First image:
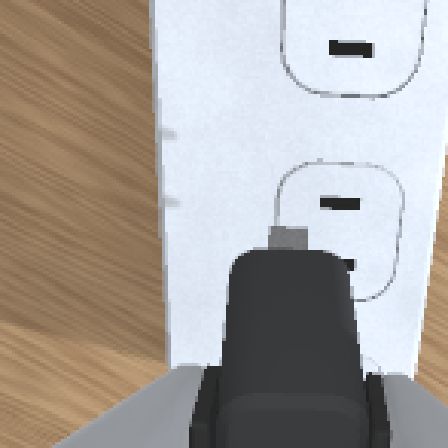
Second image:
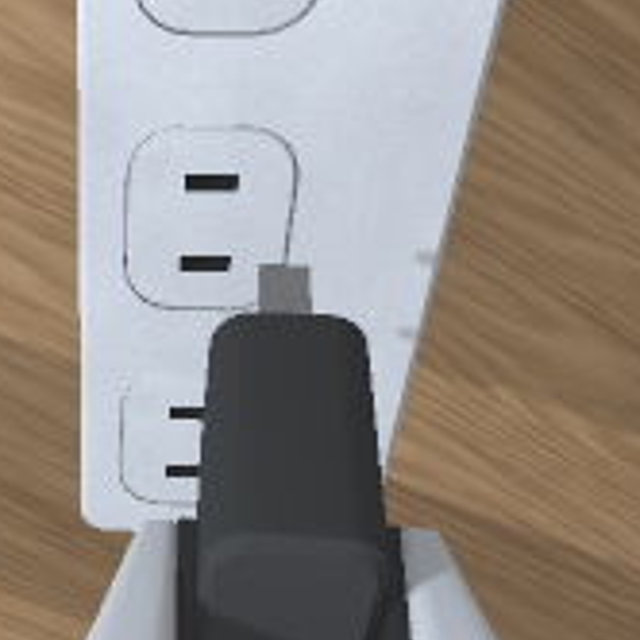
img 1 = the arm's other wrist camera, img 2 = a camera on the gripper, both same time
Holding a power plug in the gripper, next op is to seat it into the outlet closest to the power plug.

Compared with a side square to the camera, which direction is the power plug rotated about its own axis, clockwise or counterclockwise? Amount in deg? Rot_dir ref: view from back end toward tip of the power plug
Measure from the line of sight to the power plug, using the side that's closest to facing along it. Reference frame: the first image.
clockwise, 3°
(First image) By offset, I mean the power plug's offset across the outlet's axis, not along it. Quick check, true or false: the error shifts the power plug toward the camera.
True
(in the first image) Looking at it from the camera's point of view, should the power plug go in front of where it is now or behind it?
behind
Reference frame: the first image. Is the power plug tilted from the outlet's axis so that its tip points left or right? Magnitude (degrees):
left, 2°
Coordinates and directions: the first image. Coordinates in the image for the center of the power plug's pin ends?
(286, 262)
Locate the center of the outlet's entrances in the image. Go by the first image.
(337, 234)
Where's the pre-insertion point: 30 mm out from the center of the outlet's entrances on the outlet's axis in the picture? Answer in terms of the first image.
(339, 321)
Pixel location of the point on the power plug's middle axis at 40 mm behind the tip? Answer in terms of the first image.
(289, 407)
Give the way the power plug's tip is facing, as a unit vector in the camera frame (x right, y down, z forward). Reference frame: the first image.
[-0.03, -0.57, 0.82]
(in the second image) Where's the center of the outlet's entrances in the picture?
(208, 224)
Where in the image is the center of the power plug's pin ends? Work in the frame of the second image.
(278, 309)
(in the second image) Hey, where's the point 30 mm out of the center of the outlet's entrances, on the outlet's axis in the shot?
(211, 356)
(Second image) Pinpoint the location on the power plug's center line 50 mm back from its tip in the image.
(283, 594)
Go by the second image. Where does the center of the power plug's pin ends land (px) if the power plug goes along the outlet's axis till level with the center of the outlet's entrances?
(271, 241)
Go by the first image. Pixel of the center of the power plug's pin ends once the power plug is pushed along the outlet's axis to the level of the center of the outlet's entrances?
(289, 219)
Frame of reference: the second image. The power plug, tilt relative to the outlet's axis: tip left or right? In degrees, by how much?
right, 2°
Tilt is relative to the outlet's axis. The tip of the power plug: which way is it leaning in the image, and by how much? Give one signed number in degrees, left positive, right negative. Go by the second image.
-2°
